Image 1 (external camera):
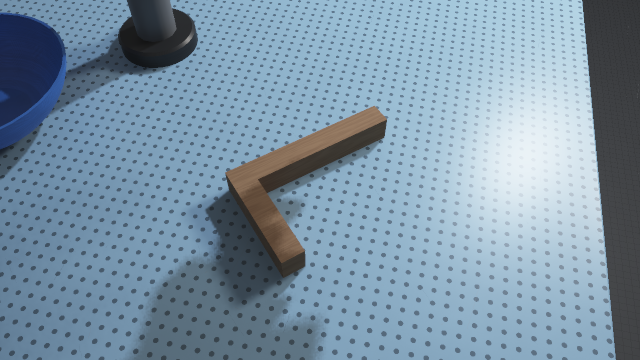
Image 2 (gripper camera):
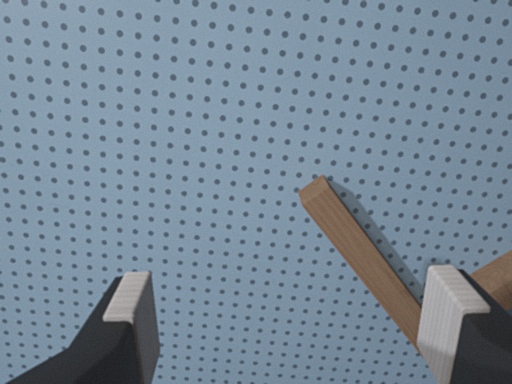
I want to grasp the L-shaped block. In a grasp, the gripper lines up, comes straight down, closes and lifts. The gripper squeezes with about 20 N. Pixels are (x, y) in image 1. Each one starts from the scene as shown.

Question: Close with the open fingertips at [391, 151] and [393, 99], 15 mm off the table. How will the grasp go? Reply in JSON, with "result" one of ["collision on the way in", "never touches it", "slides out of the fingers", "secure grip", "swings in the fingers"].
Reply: {"result": "slides out of the fingers"}

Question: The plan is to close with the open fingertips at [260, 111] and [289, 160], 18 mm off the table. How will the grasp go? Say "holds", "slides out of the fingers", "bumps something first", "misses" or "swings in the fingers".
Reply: bumps something first

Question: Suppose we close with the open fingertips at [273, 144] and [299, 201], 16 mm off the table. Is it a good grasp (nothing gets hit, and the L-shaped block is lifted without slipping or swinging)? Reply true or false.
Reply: true

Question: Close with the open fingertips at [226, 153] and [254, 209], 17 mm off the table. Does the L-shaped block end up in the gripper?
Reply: No.

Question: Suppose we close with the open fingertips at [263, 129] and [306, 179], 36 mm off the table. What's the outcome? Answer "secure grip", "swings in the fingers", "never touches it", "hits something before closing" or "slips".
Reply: never touches it

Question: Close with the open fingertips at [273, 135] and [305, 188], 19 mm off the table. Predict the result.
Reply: It's held firmly, and lifts cleanly.

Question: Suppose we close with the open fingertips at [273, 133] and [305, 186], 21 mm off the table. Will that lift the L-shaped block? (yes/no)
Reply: yes

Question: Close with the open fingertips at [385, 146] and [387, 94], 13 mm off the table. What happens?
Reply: It slips out as the fingers close.

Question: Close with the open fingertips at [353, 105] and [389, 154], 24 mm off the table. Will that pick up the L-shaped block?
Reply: Yes

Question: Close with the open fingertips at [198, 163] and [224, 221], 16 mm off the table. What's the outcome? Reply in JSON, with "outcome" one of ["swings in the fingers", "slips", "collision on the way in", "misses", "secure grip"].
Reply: {"outcome": "misses"}

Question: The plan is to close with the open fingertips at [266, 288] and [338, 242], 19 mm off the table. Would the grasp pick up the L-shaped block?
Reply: Yes.

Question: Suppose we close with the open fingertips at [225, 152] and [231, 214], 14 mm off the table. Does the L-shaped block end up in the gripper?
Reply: No

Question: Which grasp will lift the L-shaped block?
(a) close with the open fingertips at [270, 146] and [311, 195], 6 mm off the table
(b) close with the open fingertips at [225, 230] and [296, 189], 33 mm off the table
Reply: (a)
